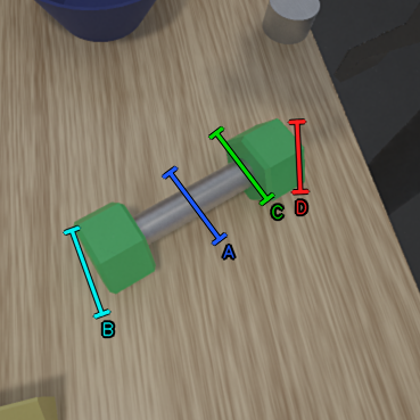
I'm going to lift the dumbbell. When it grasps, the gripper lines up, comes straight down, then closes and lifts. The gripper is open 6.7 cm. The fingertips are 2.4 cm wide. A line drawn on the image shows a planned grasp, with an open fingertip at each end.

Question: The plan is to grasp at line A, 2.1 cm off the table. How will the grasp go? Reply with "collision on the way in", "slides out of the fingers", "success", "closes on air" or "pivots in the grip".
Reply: success
